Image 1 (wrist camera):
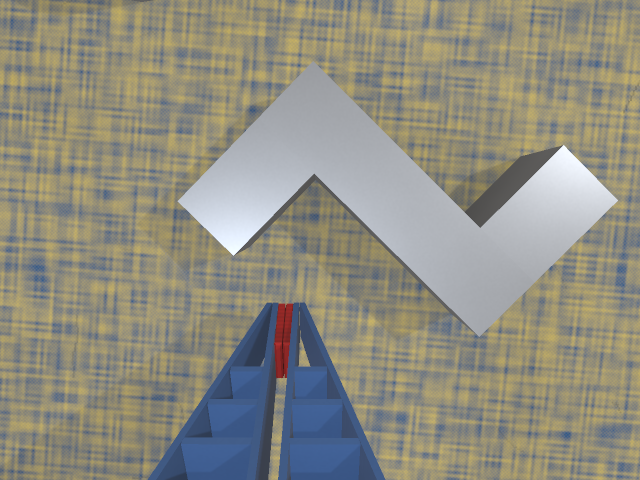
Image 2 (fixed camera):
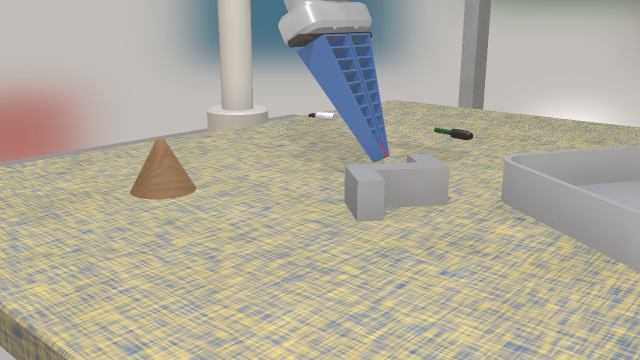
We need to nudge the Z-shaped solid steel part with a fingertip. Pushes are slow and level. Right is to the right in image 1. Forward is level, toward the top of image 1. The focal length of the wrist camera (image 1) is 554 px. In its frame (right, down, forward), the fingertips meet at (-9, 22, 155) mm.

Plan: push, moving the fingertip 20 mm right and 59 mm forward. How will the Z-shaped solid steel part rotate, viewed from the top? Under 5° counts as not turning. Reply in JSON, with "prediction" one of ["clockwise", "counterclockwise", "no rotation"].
{"prediction": "clockwise"}

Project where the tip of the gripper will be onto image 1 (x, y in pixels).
(357, 107)
